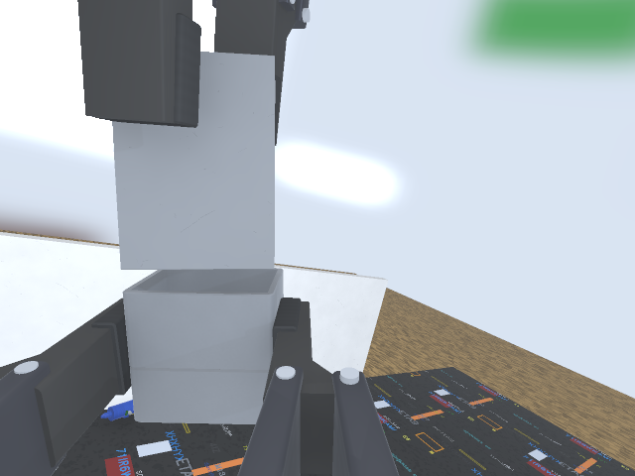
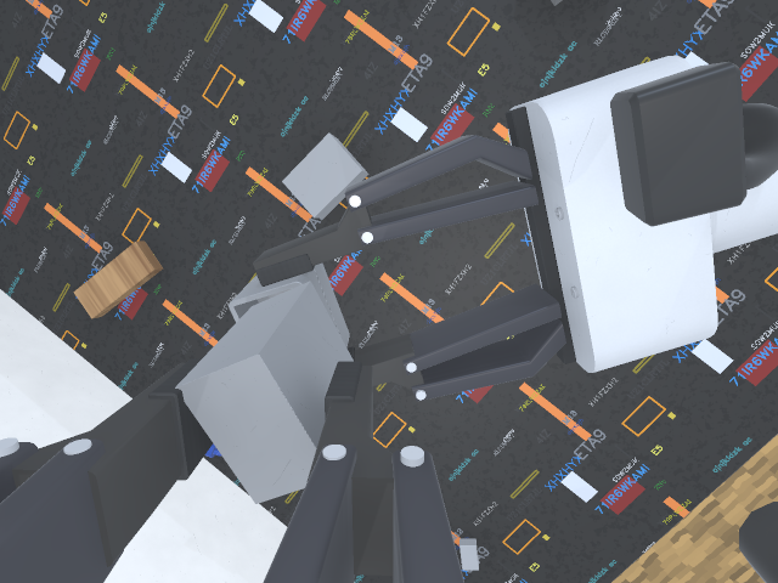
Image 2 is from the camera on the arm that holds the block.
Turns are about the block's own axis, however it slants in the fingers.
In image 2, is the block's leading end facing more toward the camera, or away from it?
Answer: Away

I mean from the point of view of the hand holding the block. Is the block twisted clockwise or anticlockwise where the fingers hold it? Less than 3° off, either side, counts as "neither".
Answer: Anticlockwise

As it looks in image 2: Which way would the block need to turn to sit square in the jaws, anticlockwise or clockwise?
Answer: Clockwise
